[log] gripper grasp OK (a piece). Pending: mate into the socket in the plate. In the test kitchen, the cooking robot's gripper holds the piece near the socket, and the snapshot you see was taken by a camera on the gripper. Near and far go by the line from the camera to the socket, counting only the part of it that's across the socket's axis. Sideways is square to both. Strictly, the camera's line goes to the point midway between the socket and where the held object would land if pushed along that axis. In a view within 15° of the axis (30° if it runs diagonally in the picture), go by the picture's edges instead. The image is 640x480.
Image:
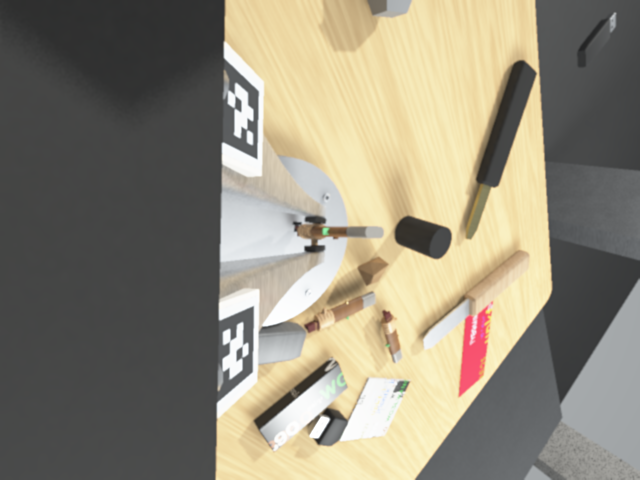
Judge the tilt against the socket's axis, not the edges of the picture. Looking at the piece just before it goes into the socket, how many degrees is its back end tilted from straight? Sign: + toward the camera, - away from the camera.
+6°
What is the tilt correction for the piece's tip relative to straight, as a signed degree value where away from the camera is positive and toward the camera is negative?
-6°
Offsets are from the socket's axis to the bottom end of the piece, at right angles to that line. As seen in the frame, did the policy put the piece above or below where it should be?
Below
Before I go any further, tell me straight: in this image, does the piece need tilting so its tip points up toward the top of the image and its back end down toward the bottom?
Yes
